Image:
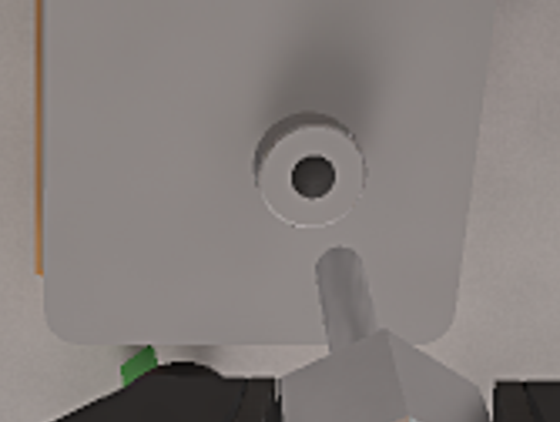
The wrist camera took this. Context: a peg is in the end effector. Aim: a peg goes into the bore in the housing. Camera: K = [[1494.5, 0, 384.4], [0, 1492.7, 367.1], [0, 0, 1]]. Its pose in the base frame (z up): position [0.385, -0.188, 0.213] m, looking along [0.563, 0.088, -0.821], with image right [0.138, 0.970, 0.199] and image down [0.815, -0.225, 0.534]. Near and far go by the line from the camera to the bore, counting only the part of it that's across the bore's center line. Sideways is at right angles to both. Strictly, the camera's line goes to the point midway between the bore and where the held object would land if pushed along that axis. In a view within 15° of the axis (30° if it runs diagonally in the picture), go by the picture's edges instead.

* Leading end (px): x=339, y=269
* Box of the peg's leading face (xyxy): [315, 246, 363, 292]
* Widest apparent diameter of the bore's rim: 45 px
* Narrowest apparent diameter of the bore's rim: 42 px
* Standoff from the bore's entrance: 48.2 mm
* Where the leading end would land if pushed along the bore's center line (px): x=270, y=126
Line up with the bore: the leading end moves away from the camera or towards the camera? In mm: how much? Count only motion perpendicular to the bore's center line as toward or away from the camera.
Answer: 8.8 mm away
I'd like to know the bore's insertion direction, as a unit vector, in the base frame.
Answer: [0.10, -0.03, -0.99]
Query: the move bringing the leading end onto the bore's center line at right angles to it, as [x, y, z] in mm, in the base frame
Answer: [8.0, 4.2, 0.7]
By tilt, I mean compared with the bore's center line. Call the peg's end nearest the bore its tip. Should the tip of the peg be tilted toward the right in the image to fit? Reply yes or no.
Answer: no
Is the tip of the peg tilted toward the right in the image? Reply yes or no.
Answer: yes
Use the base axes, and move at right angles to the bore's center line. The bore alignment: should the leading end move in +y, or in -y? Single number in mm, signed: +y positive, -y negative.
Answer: 4.2
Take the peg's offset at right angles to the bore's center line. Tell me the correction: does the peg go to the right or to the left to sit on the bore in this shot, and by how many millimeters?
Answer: To the right, 2.1 millimeters
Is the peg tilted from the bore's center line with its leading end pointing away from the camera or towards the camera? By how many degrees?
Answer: 4.6° away
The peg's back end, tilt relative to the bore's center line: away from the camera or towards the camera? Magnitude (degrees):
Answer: 4.6° towards
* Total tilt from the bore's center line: 6.7°
